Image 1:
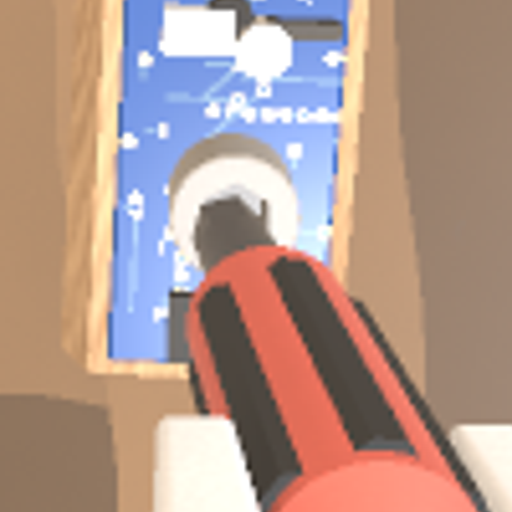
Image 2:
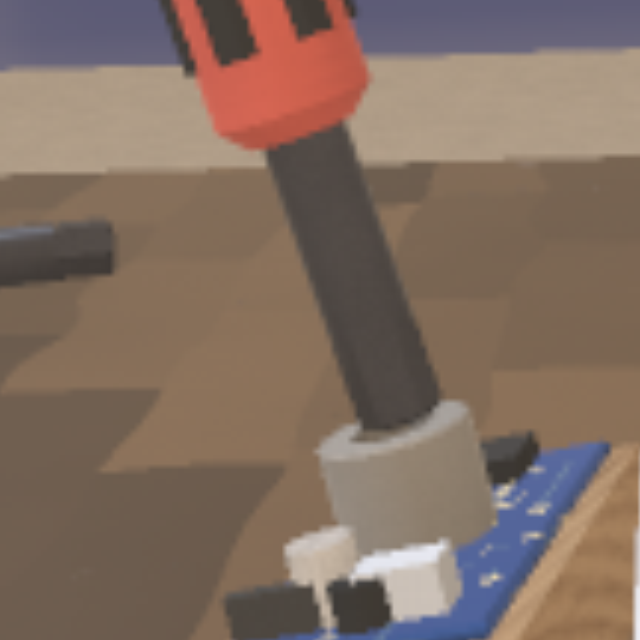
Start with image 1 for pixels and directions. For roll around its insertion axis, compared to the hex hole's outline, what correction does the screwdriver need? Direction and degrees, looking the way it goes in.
Counterclockwise 12°
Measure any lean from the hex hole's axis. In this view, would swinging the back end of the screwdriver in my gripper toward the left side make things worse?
No
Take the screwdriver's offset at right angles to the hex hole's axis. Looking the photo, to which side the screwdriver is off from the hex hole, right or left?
Left
